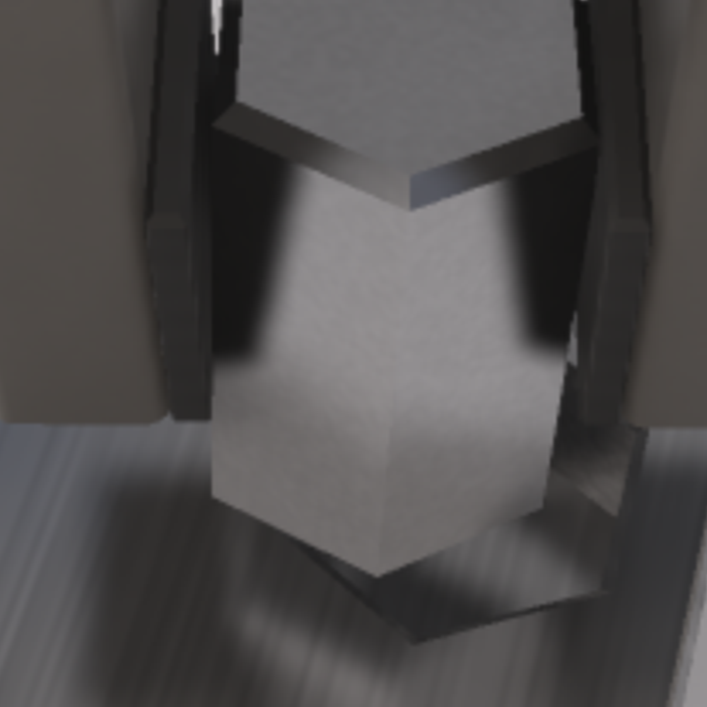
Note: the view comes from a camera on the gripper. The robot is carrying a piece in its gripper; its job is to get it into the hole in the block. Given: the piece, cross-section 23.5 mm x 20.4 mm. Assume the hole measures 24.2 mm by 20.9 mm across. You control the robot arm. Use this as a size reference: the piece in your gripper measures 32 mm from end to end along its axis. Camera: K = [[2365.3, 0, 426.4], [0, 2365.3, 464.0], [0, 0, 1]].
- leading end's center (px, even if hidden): (376, 443)
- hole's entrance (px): (461, 471)
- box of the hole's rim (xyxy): [287, 330, 632, 625]
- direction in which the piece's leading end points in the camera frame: [-0.07, 0.66, 0.75]
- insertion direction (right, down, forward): [0.01, 0.53, 0.84]
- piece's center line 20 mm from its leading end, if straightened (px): (365, 251)
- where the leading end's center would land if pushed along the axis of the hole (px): (378, 476)
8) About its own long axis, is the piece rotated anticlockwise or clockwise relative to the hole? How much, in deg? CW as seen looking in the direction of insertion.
14 degrees anticlockwise
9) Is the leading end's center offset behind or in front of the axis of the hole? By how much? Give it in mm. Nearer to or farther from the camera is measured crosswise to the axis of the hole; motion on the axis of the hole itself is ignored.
0 mm
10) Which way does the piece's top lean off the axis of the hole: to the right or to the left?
right
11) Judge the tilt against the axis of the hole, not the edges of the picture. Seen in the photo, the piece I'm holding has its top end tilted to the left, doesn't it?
No
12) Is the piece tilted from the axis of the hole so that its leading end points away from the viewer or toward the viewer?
toward
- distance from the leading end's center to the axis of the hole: 5 mm
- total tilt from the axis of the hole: 10 degrees
